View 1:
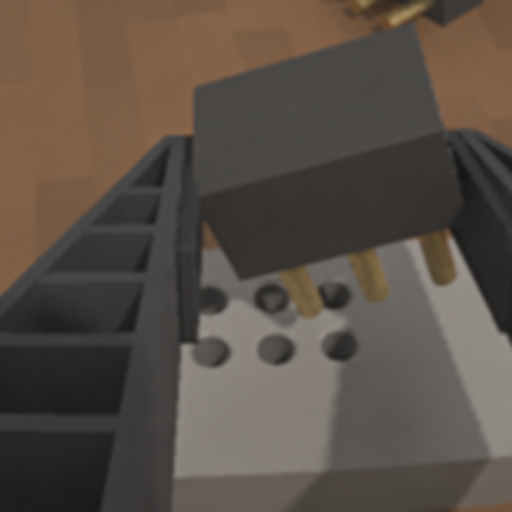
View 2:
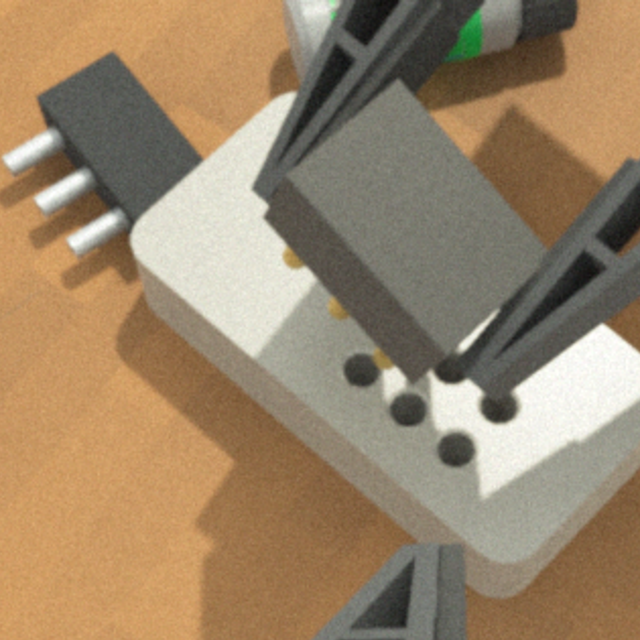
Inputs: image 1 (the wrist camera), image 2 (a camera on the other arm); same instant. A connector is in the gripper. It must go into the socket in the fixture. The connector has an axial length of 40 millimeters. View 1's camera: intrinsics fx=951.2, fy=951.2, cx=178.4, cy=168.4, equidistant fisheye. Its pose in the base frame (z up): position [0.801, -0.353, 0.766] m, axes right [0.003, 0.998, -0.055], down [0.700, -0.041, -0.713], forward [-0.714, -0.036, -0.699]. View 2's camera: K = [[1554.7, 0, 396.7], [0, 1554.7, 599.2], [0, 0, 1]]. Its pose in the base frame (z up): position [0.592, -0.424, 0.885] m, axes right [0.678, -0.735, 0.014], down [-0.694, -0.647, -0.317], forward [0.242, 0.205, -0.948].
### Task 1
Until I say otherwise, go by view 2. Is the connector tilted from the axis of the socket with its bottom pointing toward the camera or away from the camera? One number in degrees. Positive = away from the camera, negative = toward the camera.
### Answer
13
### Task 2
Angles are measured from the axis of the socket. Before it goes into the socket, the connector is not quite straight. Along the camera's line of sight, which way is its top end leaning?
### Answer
Toward the camera
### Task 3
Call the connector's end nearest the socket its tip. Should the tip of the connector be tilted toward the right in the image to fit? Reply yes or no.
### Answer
yes
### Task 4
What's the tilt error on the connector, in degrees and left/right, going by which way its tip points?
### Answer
14° left
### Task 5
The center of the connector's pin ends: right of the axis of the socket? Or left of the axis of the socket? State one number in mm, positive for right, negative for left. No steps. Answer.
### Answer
-13
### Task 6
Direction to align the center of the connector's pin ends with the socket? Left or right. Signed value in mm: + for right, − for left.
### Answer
13
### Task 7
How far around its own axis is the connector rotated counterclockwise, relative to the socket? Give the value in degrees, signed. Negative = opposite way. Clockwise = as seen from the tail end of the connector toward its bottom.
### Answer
-1
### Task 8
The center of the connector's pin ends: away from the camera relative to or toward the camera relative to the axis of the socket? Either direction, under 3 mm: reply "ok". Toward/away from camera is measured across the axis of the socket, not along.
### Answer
away
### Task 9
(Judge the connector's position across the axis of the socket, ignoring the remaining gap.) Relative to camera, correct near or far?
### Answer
Near
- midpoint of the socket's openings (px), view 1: (273, 321)
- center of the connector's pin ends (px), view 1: (373, 265)
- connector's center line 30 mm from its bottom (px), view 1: (326, 149)
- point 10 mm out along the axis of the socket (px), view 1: (274, 288)
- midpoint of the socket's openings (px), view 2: (430, 386)
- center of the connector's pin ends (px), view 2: (364, 286)
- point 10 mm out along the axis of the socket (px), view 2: (432, 362)
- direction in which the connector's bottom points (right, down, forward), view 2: [-0.25, 0.08, 0.97]
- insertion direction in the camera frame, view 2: [-0.01, 0.32, 0.95]
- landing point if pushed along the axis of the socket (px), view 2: (364, 328)
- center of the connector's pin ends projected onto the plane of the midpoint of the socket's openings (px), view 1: (364, 318)
